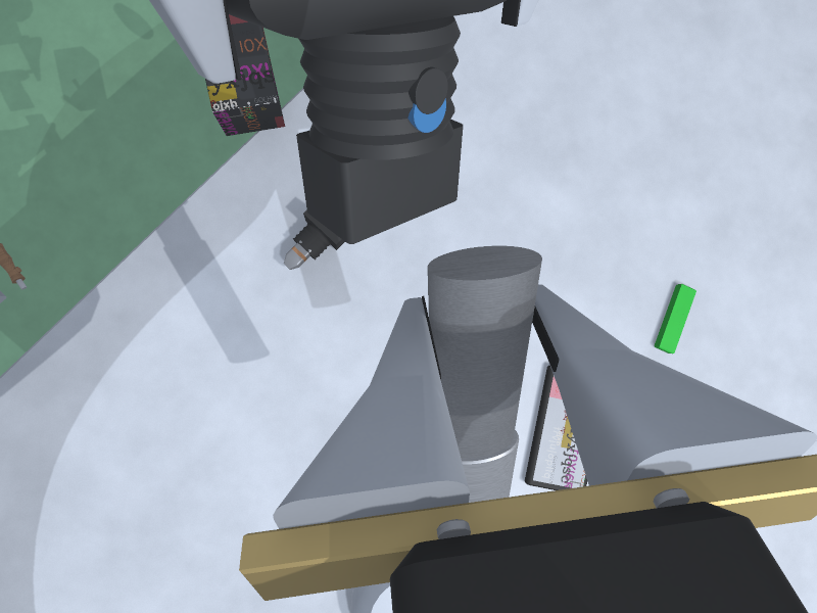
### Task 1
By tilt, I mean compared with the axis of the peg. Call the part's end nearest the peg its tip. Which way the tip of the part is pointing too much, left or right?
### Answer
It points too much to the left.

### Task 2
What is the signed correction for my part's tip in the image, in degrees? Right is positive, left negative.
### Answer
3°

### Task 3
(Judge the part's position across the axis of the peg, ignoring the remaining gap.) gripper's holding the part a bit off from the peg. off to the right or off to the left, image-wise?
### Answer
to the left

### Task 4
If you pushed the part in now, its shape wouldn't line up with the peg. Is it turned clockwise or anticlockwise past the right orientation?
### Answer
It's turned anticlockwise past it.

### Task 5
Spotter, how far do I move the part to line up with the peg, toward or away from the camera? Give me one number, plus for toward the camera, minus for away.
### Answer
+12.4 mm

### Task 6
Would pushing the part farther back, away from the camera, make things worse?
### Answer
Yes
